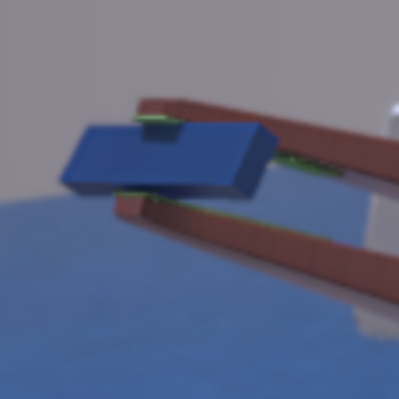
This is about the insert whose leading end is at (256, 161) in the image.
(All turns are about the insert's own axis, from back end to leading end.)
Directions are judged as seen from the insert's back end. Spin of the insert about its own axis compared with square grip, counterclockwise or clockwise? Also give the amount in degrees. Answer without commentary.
Counterclockwise, 17°
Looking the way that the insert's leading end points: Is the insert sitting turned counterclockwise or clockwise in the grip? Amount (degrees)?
Counterclockwise, 17°
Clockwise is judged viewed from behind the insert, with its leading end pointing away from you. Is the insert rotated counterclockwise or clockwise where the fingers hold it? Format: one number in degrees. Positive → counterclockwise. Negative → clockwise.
17
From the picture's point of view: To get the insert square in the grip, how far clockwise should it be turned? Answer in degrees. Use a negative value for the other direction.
-17
